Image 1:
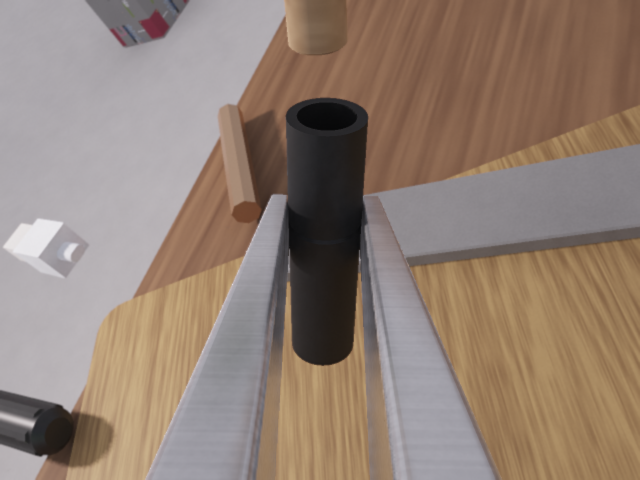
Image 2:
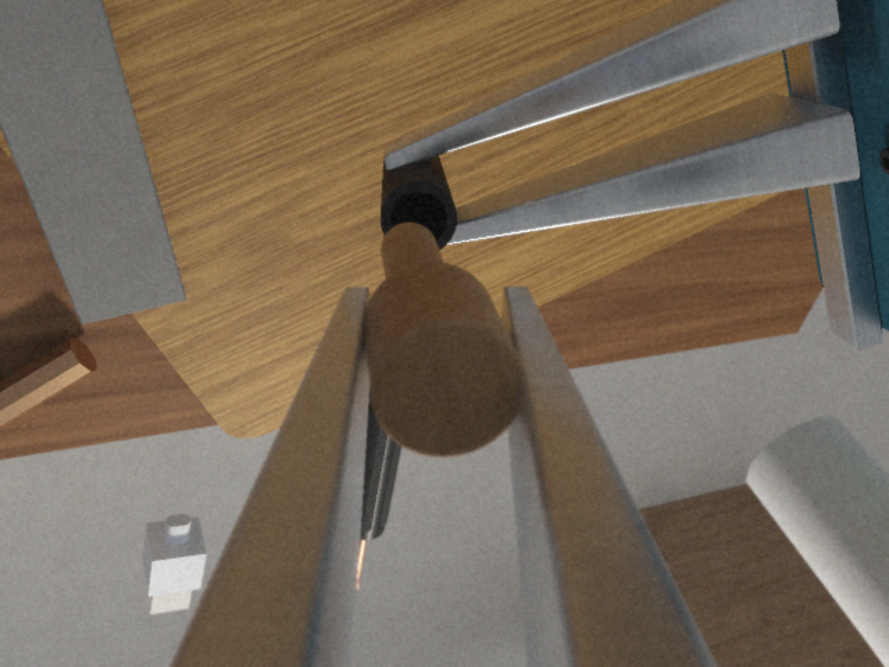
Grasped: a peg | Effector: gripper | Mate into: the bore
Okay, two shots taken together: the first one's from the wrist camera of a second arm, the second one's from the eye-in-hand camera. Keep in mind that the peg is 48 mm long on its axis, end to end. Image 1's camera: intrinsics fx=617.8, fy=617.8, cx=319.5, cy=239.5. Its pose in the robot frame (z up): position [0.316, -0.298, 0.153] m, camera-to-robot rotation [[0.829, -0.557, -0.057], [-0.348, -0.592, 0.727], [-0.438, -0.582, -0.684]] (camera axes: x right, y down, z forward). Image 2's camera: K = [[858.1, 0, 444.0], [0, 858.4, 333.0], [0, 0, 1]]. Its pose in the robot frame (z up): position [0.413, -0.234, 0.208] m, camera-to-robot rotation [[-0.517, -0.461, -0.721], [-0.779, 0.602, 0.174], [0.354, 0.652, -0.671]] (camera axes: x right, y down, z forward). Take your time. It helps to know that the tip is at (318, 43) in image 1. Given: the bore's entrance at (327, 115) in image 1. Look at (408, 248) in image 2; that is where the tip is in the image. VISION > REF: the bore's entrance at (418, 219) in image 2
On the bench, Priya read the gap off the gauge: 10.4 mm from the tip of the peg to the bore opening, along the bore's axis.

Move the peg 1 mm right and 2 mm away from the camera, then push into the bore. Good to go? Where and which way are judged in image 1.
No. That move goes the wrong way. Swing the peg's back end 4 degrees right and 3 degrees away from the camera, pivoting on its tip. Move the peg 1 mm right and 2 mm towards the camera. Then slide it straight in.
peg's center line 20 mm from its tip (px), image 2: (421, 295)
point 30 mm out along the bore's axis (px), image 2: (425, 271)
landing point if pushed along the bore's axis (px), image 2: (407, 232)
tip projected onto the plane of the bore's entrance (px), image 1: (317, 108)
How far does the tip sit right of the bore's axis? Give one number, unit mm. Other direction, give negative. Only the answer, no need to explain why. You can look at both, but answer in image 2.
-2
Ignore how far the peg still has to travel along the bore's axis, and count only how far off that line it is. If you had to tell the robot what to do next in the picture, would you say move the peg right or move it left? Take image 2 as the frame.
I'd say move it right.
